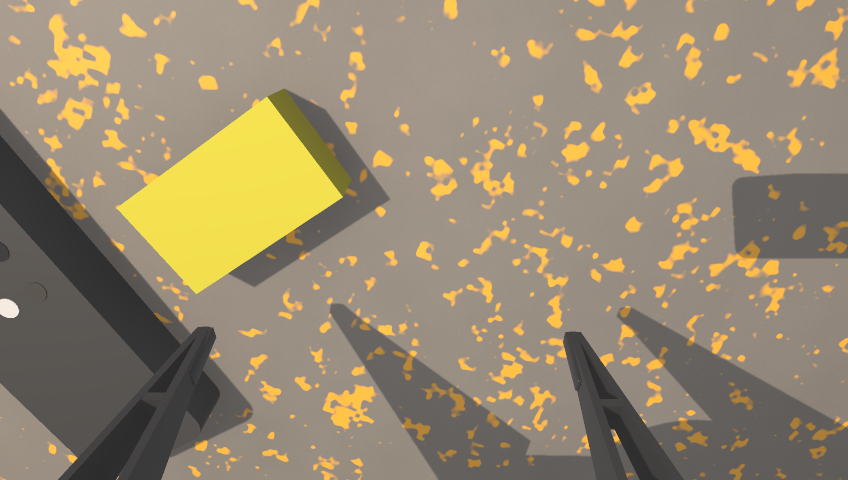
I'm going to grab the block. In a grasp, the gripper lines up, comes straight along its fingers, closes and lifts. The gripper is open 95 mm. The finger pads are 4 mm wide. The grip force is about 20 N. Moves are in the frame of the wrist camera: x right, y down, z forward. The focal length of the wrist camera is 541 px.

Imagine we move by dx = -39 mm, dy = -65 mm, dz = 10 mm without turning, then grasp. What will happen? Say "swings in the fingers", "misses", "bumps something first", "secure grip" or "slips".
slips
